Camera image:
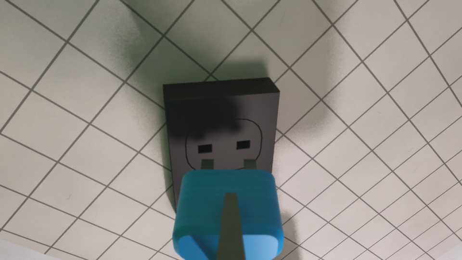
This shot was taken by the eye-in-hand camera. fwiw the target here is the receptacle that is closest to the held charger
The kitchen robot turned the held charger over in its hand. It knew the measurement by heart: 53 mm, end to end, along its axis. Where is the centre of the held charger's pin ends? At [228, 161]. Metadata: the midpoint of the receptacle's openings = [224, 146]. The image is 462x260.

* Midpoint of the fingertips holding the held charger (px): [230, 222]
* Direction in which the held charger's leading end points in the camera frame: [0.00, -0.56, 0.83]
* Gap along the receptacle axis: 14.2 mm
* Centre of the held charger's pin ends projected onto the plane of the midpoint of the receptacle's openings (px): [224, 146]
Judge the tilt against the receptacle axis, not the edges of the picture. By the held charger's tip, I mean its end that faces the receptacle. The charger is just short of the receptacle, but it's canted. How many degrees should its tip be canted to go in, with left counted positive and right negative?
+12°
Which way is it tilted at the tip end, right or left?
right
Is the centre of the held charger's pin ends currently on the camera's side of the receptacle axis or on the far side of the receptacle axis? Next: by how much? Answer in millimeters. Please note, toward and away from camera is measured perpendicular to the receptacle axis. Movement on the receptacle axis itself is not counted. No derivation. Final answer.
0.4 mm to the camera's side
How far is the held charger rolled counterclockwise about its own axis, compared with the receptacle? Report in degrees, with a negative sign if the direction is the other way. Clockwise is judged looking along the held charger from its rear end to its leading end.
1
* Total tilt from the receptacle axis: 12 degrees
